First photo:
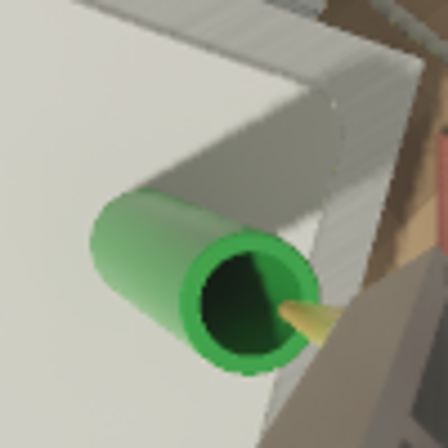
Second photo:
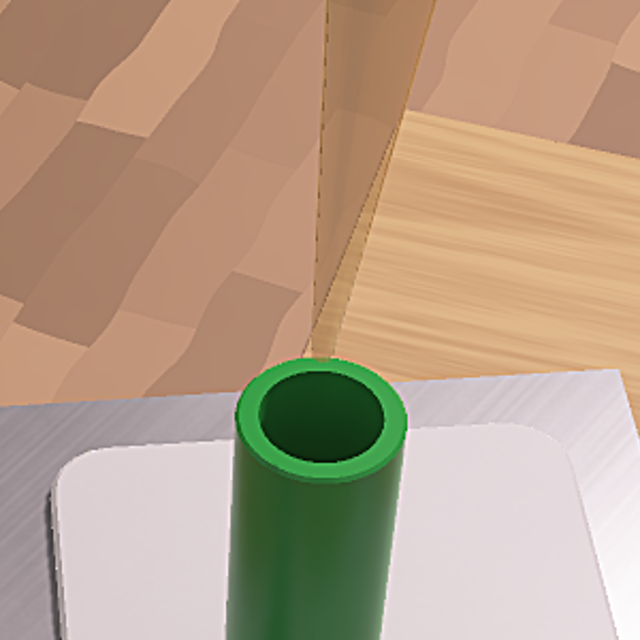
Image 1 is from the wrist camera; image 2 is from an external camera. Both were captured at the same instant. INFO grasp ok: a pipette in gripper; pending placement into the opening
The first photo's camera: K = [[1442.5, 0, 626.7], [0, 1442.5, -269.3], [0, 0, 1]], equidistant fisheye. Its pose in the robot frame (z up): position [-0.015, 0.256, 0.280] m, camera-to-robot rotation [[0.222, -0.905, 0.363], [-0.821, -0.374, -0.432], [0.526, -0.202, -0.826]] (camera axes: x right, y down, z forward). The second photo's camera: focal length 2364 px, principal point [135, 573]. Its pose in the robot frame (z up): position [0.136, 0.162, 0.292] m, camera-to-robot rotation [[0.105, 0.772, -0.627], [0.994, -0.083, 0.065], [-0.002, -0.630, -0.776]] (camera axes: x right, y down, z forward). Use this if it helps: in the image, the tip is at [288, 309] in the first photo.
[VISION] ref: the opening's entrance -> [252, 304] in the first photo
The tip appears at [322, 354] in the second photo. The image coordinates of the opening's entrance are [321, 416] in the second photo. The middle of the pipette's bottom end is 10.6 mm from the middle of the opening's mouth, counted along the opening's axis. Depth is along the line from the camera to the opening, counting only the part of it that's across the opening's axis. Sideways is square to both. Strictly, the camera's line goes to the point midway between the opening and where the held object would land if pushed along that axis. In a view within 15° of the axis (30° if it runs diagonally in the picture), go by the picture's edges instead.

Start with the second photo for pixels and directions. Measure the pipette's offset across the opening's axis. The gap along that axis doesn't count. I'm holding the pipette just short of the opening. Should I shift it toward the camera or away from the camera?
I should shift it away from the camera.
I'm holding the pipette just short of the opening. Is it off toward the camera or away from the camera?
It's off toward the camera.
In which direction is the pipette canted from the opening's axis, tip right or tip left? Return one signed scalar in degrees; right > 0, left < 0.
-3
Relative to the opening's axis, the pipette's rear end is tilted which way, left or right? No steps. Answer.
Right
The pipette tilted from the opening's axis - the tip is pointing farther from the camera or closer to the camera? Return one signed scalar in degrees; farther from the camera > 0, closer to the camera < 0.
1
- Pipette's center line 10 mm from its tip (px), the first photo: [314, 321]
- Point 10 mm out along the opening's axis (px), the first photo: [277, 318]
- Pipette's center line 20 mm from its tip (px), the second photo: [346, 207]
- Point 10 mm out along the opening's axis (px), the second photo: [327, 348]
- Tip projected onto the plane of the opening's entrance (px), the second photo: [316, 426]
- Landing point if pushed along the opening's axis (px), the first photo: [260, 295]
